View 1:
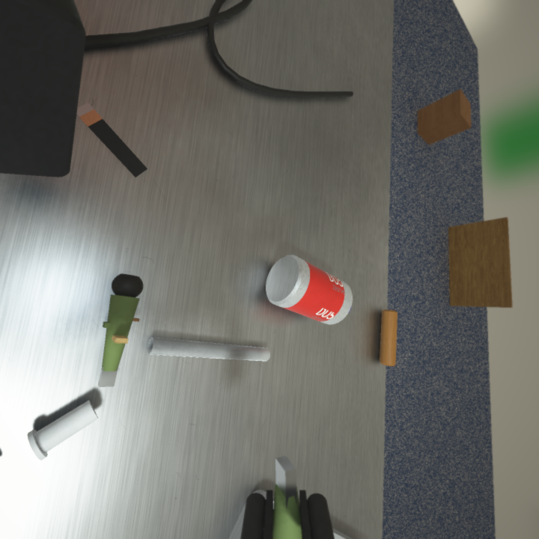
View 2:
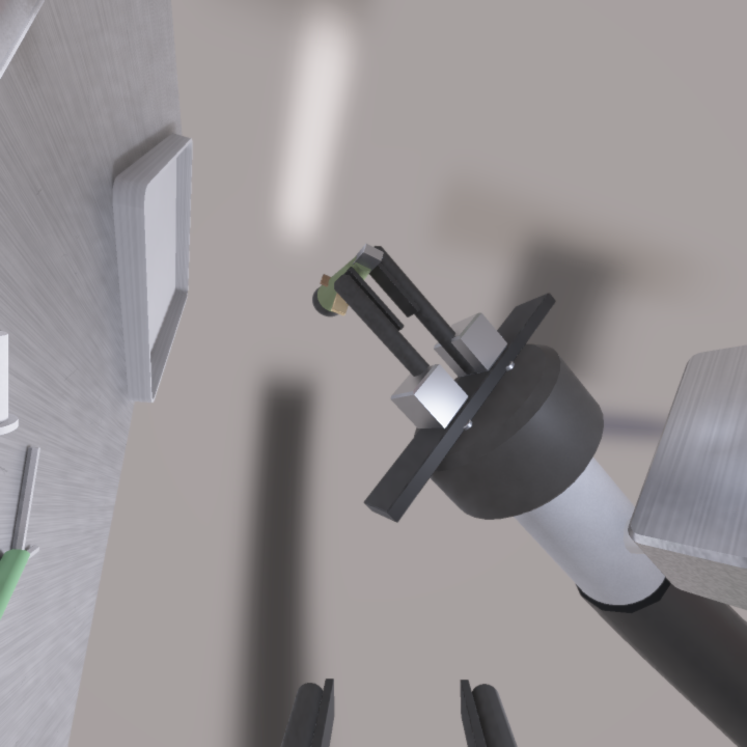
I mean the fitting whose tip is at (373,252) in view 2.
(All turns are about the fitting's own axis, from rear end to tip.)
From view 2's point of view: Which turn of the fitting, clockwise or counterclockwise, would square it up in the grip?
clockwise
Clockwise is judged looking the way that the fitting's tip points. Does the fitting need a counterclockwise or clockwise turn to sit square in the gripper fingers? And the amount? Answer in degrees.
26° counterclockwise
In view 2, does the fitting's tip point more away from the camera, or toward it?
toward
